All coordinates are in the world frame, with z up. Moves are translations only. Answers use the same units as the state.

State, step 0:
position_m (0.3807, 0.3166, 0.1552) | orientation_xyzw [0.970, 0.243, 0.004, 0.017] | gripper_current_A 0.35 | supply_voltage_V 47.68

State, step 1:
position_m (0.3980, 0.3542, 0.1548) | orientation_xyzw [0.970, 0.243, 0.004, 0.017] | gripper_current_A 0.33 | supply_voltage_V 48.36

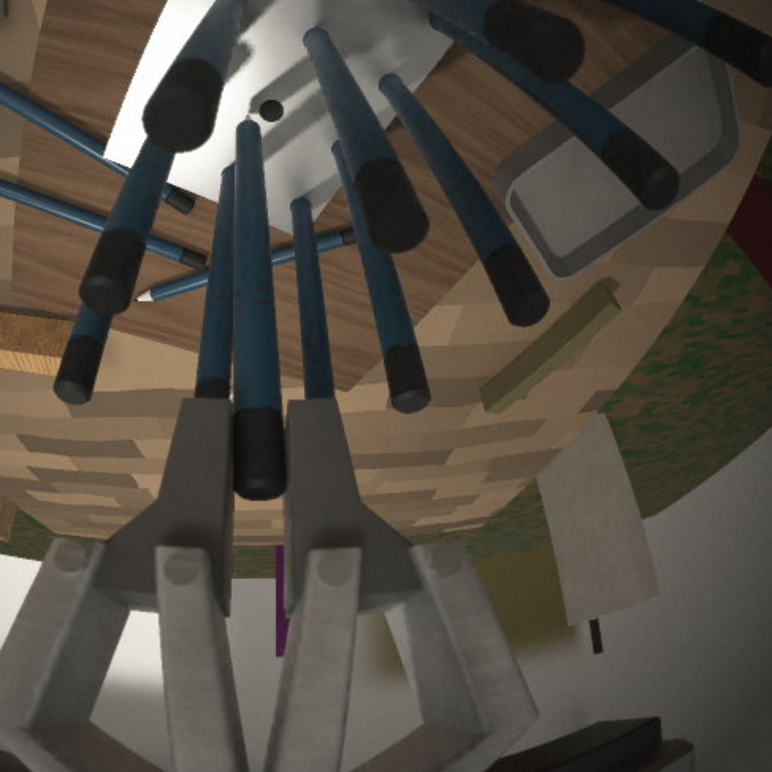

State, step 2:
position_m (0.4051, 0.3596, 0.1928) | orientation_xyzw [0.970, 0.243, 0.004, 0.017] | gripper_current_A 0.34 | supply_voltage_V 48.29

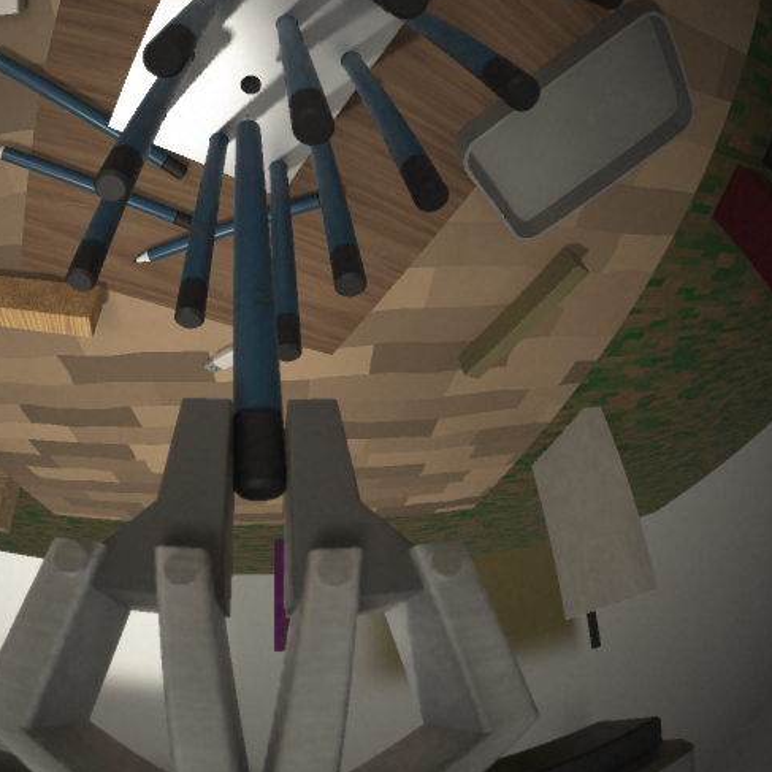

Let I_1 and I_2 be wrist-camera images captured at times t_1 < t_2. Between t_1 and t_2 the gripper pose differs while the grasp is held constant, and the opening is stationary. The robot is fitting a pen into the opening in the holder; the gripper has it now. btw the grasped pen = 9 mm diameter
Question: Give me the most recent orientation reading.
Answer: [0.970, 0.243, 0.004, 0.017]

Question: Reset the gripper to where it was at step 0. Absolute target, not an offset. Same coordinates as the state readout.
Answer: (0.3807, 0.3166, 0.1552)

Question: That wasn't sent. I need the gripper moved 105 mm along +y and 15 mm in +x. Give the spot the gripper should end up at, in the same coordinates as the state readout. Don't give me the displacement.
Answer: (0.4201, 0.4646, 0.1928)
